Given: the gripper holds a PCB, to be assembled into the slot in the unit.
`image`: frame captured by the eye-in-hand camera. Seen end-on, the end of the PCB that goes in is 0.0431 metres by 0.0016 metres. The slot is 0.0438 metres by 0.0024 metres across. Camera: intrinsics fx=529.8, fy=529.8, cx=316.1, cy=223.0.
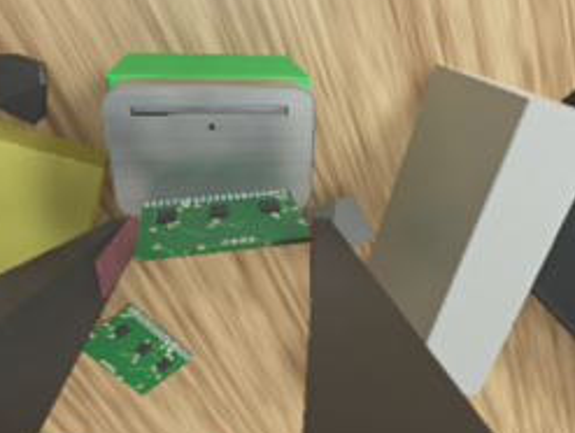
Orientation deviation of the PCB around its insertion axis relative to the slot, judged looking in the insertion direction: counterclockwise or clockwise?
counterclockwise
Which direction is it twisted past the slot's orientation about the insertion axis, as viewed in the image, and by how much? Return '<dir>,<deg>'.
counterclockwise,2.8
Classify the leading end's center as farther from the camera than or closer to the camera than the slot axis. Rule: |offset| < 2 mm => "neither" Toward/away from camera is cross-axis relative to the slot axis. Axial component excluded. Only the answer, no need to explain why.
farther
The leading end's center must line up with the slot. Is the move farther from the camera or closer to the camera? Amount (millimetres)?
closer, 25.5 mm
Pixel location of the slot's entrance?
(211, 111)
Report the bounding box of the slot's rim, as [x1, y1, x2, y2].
[129, 107, 287, 116]
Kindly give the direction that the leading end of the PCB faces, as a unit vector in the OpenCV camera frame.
[-0.23, -0.41, 0.88]
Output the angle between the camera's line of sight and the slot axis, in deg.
13.0°
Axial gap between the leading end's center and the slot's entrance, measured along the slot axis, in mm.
Unclear when looking along the axis: roughly 0 to 9 mm. A side view would settle it.
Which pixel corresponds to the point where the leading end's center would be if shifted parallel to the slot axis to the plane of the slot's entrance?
(218, 195)
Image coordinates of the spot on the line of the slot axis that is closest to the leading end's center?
(211, 113)
